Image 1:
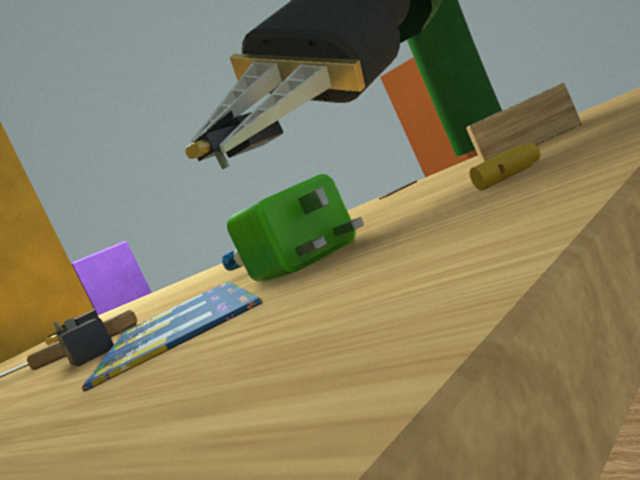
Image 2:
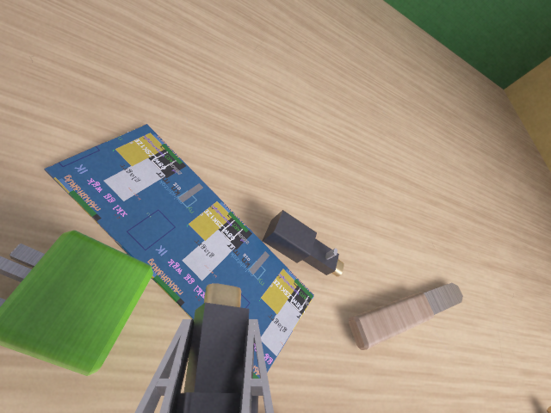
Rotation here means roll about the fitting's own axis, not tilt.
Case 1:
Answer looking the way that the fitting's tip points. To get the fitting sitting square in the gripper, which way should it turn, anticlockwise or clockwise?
anticlockwise
